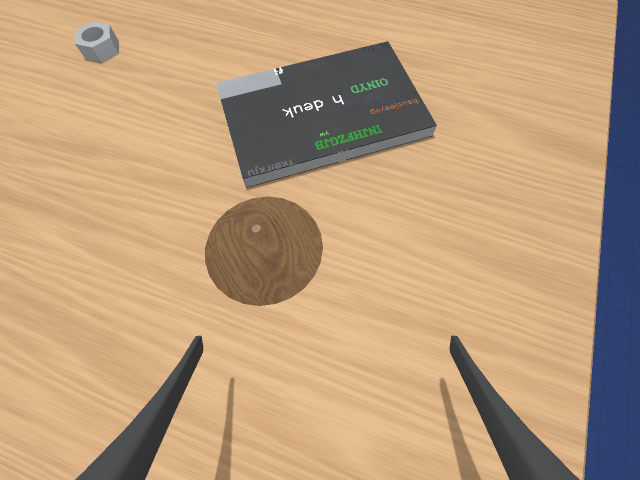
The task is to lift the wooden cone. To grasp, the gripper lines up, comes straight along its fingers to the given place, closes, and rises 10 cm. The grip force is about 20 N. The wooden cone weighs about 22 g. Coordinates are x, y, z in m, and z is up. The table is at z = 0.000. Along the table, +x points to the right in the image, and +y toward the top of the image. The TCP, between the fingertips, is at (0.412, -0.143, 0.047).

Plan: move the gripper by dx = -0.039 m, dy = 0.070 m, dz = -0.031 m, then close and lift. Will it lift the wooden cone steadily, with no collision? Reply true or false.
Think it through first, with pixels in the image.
Open fingertips: (166, 224) and (344, 223)
Their height above the table: 0.016 m
Way in: clear.
The fingers overlap it by 0.015 m from their tips.
They meet a corner or a slope.
That's too steep for friction to hold.
Answer: false
